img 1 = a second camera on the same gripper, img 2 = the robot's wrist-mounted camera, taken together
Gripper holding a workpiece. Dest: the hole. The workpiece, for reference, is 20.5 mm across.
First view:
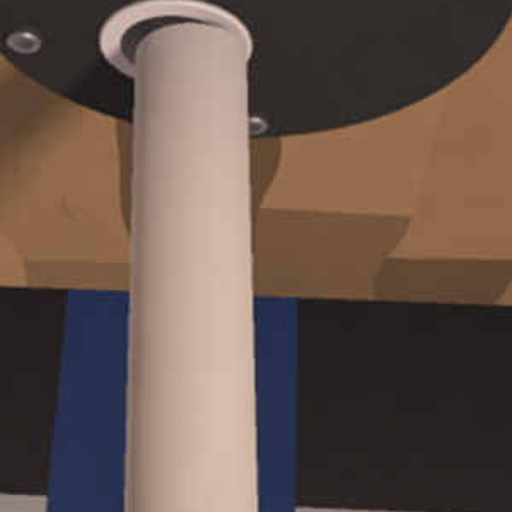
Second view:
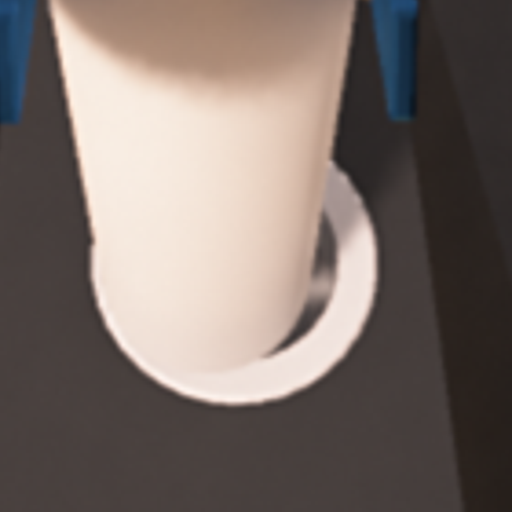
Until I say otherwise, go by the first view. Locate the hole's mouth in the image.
[175, 47]
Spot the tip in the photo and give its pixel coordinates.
[191, 55]
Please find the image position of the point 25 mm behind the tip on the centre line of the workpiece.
[191, 174]
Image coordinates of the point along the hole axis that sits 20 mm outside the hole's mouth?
[169, 140]
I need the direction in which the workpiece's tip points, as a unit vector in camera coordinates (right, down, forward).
[0.00, -0.89, 0.46]
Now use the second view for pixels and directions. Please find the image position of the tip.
[206, 271]
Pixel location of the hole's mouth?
[235, 259]
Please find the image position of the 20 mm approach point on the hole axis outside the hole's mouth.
[248, 211]
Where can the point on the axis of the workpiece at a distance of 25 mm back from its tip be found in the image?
[205, 209]
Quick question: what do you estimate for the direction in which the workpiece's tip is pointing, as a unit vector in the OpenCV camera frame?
[-0.01, 0.31, 0.95]
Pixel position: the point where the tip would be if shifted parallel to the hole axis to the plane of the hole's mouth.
[204, 277]
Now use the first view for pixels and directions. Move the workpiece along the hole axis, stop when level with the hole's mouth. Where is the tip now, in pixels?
[191, 43]
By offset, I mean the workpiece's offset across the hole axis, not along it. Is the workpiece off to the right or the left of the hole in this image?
The right
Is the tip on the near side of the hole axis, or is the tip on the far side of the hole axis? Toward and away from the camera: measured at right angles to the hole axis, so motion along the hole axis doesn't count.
near side
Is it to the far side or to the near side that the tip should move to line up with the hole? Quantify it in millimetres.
2 mm to the far side
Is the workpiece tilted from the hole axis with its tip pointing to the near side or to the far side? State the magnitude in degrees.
0°
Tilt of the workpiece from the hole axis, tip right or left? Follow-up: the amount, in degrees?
3° left
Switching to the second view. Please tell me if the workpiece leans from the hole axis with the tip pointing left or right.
right
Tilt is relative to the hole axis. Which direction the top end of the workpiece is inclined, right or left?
It is inclined to the left.
